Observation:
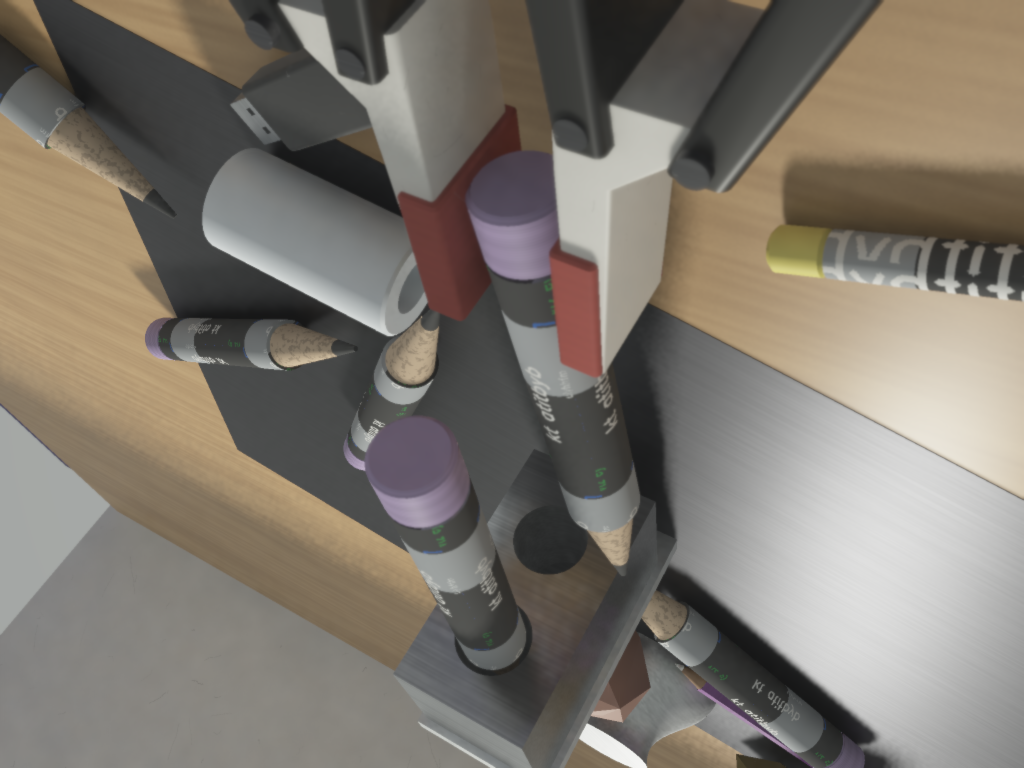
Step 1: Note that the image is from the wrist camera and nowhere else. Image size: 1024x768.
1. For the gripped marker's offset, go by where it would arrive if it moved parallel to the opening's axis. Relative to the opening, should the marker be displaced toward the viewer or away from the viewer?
Away from the viewer

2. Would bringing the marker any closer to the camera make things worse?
Yes

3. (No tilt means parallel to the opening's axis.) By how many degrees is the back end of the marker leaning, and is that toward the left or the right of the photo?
3.8°, toward the left.

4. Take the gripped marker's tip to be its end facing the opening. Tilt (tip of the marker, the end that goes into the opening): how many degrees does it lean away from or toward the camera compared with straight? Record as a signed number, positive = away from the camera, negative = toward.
-3.9°

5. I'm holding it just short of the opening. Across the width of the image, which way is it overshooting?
To the right.

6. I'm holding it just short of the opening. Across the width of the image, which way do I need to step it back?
To the left.

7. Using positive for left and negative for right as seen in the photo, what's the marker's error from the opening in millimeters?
-18 mm
